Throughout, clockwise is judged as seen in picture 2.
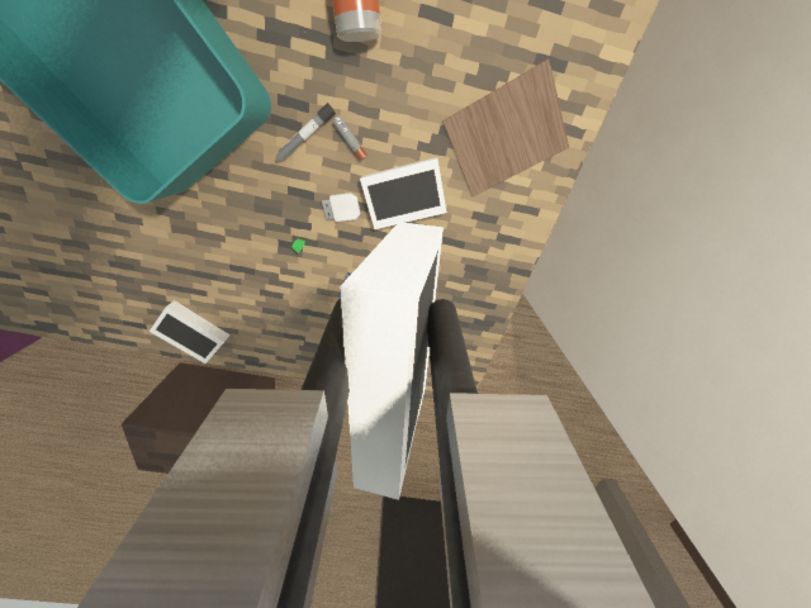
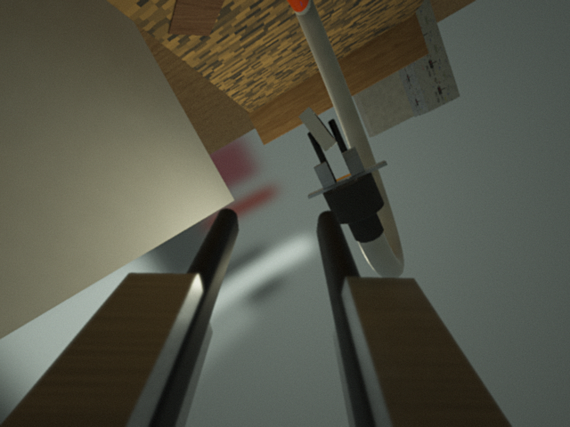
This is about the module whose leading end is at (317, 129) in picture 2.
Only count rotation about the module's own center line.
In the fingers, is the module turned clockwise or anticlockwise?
anticlockwise

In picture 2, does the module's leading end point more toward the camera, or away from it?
toward
